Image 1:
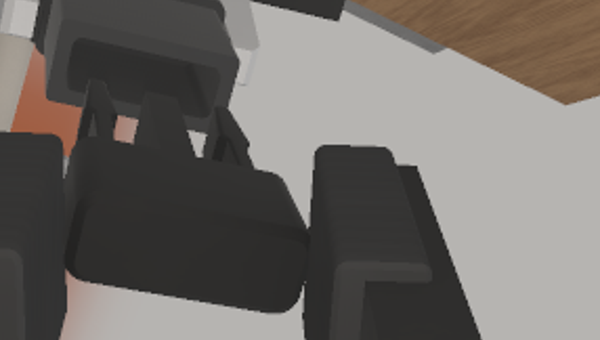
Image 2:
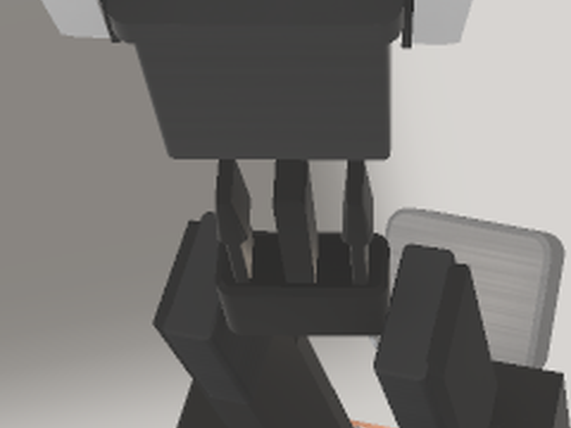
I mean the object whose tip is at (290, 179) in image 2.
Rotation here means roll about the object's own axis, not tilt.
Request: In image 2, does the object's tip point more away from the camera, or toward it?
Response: Toward

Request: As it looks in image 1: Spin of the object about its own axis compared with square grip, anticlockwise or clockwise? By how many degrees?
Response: 13° clockwise

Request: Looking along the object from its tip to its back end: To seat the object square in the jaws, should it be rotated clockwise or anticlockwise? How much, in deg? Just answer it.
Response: 13° clockwise

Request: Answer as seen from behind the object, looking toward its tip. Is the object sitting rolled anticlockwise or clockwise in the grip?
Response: Clockwise

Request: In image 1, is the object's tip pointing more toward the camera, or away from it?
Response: Away
